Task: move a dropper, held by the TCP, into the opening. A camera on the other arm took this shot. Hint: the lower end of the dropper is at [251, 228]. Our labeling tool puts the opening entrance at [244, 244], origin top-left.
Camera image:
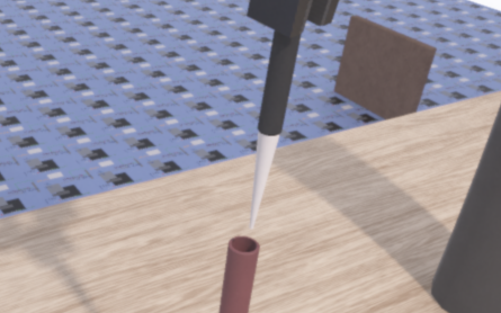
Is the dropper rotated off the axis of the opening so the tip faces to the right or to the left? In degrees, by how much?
1° left
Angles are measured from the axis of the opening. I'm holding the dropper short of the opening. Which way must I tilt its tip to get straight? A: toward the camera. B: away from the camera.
B
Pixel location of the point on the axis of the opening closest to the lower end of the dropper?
[247, 221]
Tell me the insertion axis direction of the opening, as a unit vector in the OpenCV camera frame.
[-0.05, 0.77, 0.63]
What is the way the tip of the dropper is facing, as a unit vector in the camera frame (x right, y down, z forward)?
[-0.08, 0.80, 0.59]
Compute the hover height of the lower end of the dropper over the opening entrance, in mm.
14
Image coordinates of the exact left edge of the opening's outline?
[231, 242]
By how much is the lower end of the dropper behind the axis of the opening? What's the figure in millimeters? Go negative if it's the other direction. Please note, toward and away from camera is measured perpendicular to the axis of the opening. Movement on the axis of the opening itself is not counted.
-5
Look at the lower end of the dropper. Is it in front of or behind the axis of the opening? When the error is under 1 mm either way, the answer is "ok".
in front
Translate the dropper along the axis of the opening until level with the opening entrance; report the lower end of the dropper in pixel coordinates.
[247, 251]
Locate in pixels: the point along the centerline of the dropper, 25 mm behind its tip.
[259, 181]
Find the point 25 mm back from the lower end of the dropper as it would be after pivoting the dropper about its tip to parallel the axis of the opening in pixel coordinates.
[258, 182]
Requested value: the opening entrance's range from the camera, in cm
30.6 cm
